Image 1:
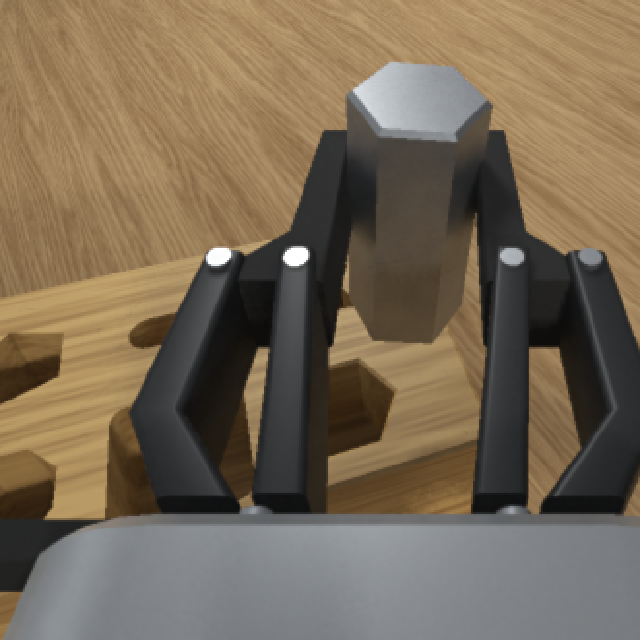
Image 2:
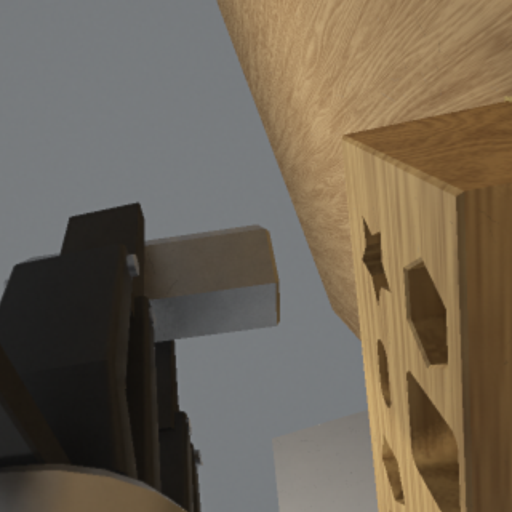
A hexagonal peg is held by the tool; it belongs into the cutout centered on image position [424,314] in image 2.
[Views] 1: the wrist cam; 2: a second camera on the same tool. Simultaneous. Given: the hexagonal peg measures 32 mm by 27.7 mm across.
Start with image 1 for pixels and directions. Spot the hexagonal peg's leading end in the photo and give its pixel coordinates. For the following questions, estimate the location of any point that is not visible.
(405, 304)
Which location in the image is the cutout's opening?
(341, 405)
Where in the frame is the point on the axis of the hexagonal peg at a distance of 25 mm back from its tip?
(409, 244)
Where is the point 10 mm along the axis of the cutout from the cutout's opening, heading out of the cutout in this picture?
(339, 387)
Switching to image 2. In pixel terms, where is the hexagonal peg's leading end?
(270, 272)
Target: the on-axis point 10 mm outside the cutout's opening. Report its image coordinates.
(389, 320)
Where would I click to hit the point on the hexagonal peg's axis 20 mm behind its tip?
(202, 282)
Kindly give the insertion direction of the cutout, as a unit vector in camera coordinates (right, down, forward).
[0.97, -0.18, -0.14]
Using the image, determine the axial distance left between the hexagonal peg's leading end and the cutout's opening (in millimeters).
42
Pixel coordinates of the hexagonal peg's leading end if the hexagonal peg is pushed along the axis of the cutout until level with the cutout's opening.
(421, 246)
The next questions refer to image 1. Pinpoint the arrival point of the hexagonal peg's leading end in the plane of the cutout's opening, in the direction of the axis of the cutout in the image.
(408, 388)
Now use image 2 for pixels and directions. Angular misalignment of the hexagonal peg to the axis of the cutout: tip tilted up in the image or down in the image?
down
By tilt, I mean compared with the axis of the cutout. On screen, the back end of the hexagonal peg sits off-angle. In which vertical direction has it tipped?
Up
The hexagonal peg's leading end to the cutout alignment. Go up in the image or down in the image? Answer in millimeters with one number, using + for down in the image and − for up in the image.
20
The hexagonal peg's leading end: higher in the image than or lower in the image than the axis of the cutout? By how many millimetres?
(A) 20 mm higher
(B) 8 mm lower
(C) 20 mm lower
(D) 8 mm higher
A
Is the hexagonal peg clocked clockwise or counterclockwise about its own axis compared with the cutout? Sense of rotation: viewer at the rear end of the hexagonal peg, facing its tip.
clockwise
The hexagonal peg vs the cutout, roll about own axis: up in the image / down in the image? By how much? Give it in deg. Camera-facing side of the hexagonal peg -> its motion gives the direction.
18.8° down
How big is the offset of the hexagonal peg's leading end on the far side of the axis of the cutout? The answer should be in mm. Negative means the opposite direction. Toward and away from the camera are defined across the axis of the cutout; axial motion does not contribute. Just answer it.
-10
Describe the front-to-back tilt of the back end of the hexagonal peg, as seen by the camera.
Leaning toward the camera
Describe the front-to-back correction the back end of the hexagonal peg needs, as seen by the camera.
Leaning away from the camera
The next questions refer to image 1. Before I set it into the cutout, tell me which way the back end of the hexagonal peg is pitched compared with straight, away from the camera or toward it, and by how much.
Toward the camera by 1.9°
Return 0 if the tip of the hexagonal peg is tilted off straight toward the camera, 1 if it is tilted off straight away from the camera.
1
